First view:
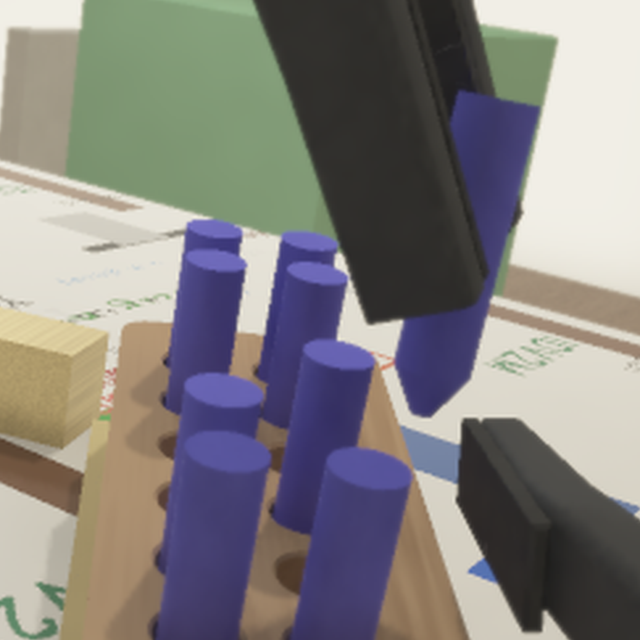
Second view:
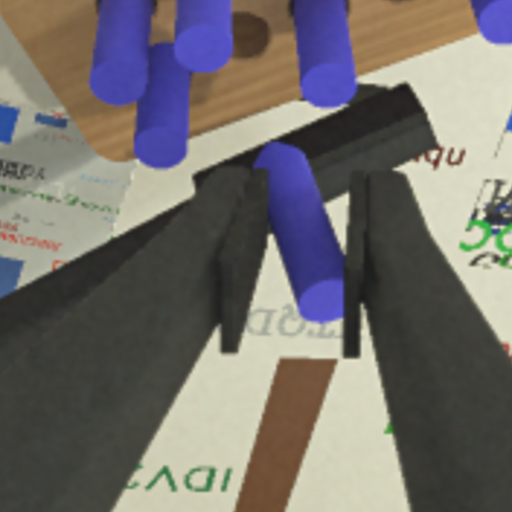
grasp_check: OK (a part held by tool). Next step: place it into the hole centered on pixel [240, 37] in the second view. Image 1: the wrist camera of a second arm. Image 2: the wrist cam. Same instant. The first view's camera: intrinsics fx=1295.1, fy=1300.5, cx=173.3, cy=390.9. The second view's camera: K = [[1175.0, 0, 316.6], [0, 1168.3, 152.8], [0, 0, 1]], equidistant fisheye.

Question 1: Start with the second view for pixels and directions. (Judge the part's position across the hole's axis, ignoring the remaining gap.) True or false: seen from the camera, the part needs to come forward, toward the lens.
True

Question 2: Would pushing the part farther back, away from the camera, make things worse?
Yes

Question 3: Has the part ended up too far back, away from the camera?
Yes

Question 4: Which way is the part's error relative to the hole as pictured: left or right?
Right

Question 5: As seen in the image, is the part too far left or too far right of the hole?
Too far right

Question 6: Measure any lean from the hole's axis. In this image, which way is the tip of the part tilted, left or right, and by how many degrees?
Left, 10.6 degrees

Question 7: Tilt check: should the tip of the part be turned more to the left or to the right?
right
